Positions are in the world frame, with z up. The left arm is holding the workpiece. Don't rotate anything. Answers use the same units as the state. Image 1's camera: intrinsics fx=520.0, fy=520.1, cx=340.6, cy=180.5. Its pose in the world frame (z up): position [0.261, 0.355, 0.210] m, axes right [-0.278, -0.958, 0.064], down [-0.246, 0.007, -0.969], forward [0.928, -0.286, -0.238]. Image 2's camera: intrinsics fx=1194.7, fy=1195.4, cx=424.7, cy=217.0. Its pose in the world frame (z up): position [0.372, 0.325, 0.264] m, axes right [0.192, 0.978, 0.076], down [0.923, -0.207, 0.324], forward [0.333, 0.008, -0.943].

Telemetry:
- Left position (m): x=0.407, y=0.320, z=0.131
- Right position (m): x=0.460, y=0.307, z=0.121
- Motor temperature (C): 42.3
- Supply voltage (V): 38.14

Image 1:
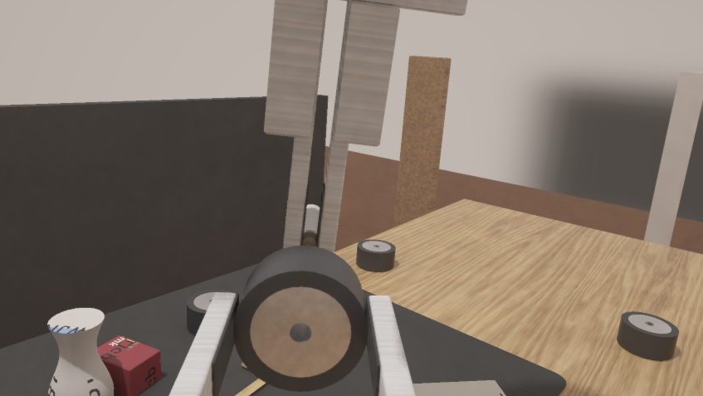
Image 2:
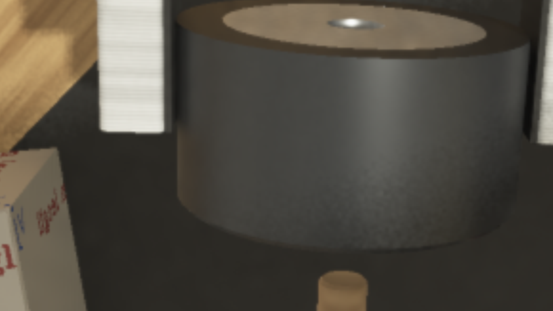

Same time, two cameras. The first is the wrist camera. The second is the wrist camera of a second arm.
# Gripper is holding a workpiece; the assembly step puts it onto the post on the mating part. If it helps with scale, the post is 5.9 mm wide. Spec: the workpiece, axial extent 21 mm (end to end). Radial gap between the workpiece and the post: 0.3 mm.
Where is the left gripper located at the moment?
x=0.407, y=0.320, z=0.131
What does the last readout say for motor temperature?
42.3 C
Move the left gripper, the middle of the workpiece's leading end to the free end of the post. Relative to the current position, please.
x=0.010, y=-0.003, z=0.000
